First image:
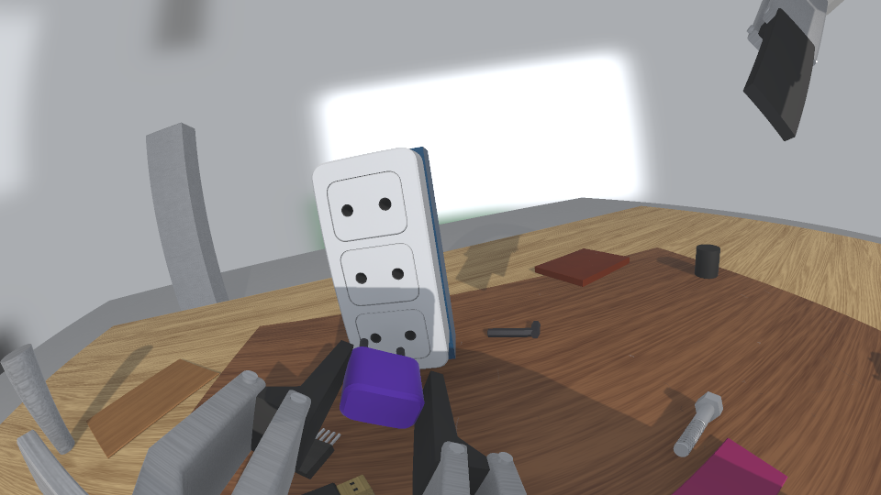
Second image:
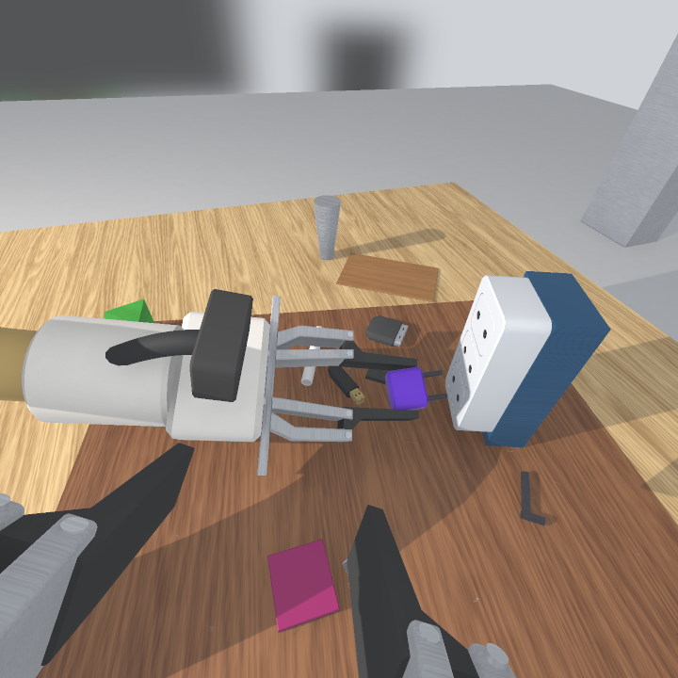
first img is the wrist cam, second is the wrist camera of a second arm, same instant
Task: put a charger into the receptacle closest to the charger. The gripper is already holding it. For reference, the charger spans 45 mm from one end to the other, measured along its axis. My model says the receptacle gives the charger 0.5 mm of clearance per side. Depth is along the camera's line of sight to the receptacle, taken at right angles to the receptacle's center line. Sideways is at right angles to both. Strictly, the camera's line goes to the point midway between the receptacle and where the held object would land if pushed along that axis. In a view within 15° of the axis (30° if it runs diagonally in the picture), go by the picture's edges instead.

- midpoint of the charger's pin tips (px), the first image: (382, 345)
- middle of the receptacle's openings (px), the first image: (392, 336)
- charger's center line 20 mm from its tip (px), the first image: (381, 370)
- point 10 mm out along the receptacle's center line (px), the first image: (389, 346)
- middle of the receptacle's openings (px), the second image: (455, 388)
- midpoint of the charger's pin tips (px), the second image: (444, 383)
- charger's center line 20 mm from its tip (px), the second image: (419, 387)
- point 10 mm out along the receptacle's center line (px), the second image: (443, 387)
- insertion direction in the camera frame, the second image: [1.00, 0.06, 0.00]
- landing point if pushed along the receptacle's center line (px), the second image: (454, 384)
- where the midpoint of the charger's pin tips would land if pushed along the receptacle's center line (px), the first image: (385, 337)

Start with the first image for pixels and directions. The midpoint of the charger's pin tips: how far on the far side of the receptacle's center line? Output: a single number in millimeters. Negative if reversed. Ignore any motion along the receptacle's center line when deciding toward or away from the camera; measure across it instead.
+2.0

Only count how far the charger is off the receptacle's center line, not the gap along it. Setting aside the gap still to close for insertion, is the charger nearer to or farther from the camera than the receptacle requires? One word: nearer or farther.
farther

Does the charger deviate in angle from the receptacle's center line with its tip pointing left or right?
left

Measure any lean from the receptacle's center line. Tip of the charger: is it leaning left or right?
Left.

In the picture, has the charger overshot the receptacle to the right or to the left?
It has overshot to the left.

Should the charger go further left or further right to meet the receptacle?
right

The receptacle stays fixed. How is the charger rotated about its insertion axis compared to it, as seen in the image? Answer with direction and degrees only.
clockwise 29 degrees

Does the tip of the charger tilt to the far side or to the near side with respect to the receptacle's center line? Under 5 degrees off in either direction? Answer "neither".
neither
